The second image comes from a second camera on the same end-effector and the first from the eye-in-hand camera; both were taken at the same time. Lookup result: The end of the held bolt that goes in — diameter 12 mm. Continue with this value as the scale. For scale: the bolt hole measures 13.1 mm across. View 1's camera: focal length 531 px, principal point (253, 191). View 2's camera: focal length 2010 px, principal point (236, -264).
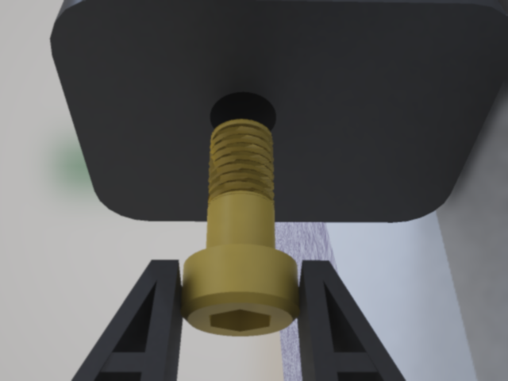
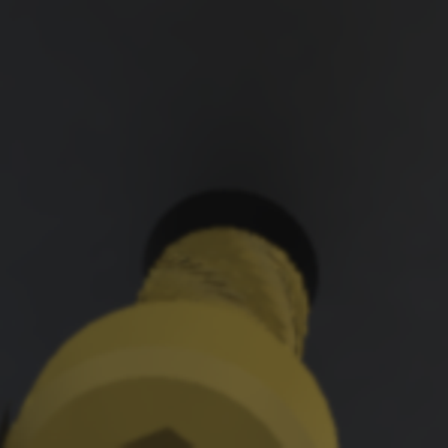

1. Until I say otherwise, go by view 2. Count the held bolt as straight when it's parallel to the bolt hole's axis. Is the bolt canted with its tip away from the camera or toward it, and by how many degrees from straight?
Tip away from the camera, 9°
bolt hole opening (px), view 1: (243, 118)
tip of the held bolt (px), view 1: (241, 137)
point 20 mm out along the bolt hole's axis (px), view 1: (242, 195)
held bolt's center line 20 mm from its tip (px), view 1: (240, 231)
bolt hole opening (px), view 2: (230, 271)
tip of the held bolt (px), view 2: (225, 306)
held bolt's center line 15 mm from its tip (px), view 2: (201, 383)
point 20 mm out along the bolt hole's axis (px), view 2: (194, 413)
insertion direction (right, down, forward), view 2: [0.11, -0.20, 0.97]
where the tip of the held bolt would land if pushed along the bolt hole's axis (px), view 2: (233, 271)
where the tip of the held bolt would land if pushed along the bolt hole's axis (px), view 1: (241, 118)

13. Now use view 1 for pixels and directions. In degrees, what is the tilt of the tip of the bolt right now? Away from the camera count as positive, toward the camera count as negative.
-9°

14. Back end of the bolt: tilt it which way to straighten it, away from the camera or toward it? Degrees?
Toward the camera, 9°
